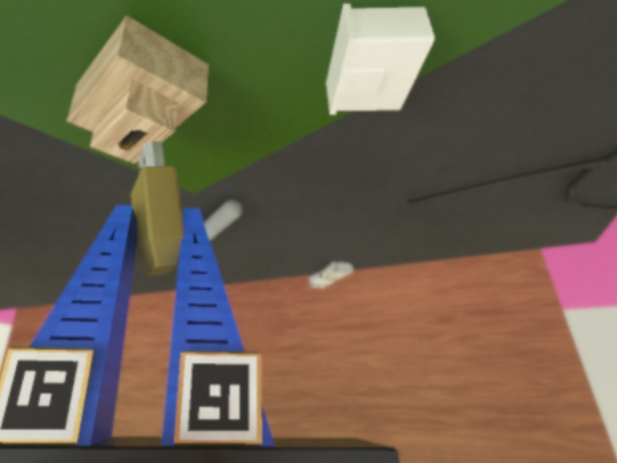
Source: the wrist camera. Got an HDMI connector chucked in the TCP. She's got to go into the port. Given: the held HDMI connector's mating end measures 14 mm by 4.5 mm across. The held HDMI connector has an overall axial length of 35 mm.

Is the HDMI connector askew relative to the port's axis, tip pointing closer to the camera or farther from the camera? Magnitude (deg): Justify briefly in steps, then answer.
If it were straight, the HDMI connector would be seen about 58° from end-on
It's seen about 64° from end-on
Its tail end leans 64 - 58 = 6° farther from the camera, so its tip points closer to the camera
Final answer: Closer, 6°

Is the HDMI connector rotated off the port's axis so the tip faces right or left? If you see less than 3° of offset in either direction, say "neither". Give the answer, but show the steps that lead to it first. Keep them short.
Tip at [148, 151]
30 mm back along its center line: [160, 252]
If it were straight, that would be at [134, 250]
The difference has a component of 26.4 px right
At about 3.89 px/mm, that's 26.4 / 3.89 = 6.8 mm
Its tail end leans asin(6.8 / 30) = 13° that way, so its tip points left
Final answer: Left

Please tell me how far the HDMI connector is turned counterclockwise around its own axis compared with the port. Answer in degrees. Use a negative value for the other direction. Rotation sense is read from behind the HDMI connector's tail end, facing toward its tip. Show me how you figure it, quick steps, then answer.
Across its tip, its midline runs from [141, 151] to [156, 151]
Matched to the port, that would run from [141, 150] to [155, 153]
So it's rolled about 19° counterclockwise
Final answer: 19

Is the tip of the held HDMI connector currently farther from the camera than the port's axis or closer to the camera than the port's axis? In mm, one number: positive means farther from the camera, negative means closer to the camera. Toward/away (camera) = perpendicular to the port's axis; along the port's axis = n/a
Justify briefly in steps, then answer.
Tip at [148, 151], port at [130, 139]
Gap along the axis ≈ 11.6 mm
Pushed straight in, it lands at [153, 120]
Its miss has a component of 23.5 px closer to the camera
Scale that way ≈ 1.79 px/mm
Offset = 23.5 / 1.79 = 13.1 mm
Final answer: -13.1

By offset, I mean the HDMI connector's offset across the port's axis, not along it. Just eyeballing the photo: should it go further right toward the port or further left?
It should go further left.

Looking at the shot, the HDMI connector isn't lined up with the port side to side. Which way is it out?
Right
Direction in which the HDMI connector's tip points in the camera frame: [-0.18, -0.92, 0.34]
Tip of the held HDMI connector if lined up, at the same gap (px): [125, 170]
